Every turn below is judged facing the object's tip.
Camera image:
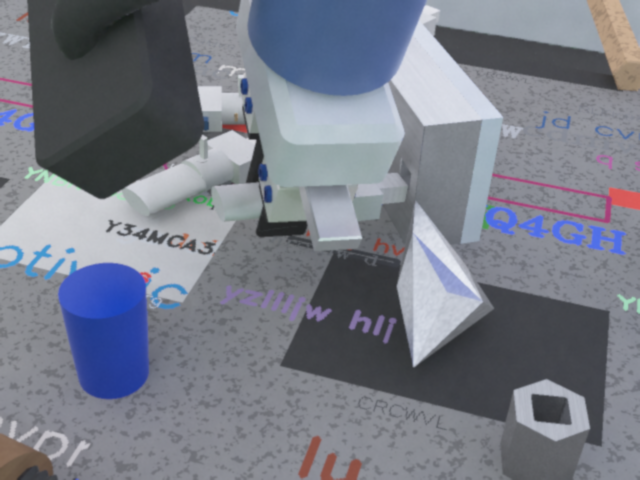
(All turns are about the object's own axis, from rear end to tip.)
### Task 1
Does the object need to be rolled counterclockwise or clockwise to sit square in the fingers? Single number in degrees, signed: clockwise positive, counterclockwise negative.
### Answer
-22
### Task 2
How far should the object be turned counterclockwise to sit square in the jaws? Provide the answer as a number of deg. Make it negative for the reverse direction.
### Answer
22
